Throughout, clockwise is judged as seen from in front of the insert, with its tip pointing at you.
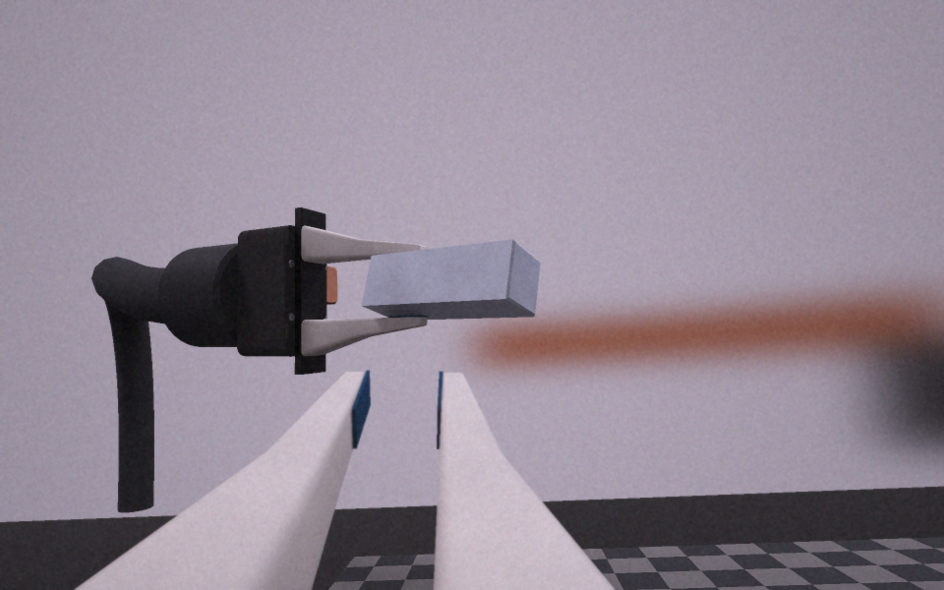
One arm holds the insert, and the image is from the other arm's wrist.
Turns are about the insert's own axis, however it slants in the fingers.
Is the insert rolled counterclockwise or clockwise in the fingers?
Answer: Clockwise

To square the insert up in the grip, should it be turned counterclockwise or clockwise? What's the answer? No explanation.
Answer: Counterclockwise
